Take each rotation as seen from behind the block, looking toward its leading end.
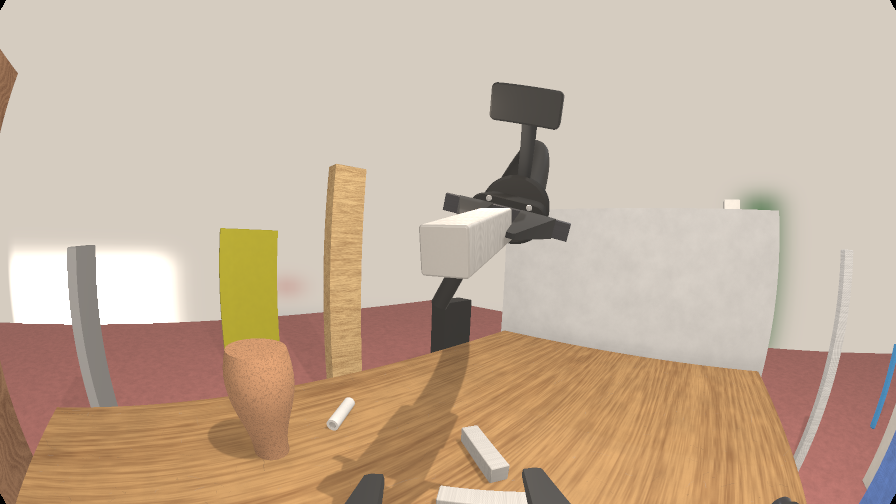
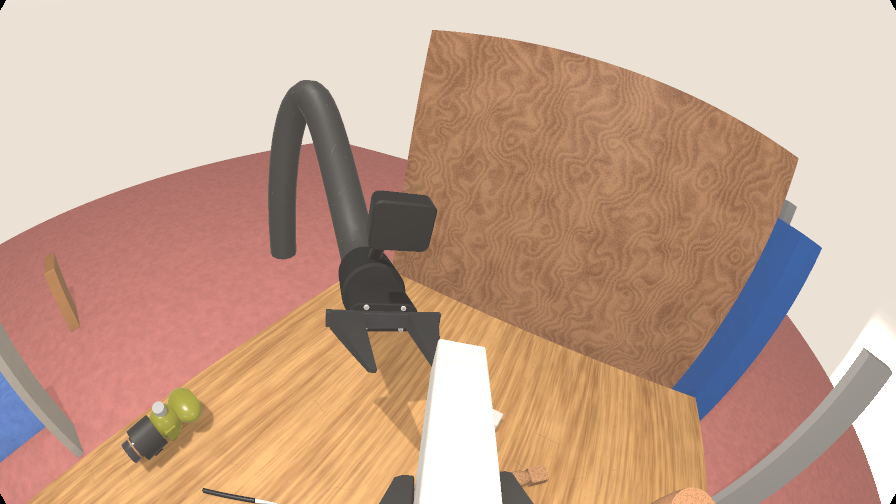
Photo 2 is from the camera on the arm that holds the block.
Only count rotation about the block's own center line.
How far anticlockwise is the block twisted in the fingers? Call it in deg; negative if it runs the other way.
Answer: -14
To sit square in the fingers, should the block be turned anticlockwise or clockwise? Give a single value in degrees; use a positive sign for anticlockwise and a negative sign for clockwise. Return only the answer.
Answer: 14
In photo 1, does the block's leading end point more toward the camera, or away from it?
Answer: toward
